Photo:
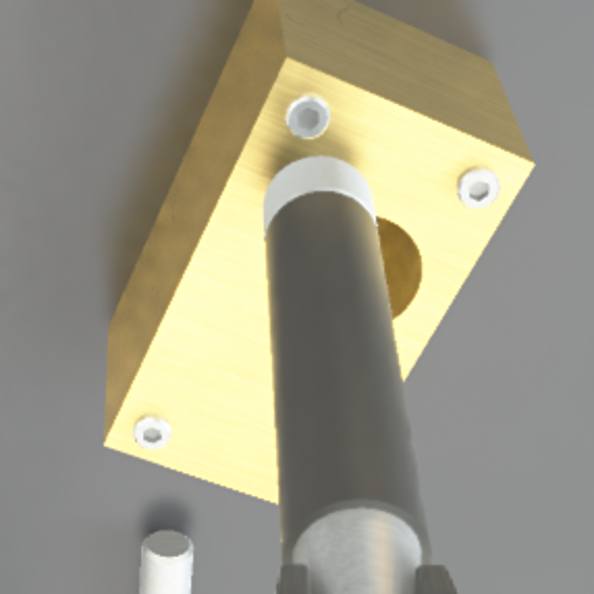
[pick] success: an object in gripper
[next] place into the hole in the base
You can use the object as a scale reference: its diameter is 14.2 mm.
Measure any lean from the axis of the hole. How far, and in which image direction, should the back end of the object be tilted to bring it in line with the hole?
2° to the right

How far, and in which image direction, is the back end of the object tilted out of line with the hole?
2° to the left

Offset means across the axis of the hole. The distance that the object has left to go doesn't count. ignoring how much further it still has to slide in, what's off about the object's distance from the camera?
it's too close

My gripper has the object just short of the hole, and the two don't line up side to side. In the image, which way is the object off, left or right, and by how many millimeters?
Left, 3.4 mm
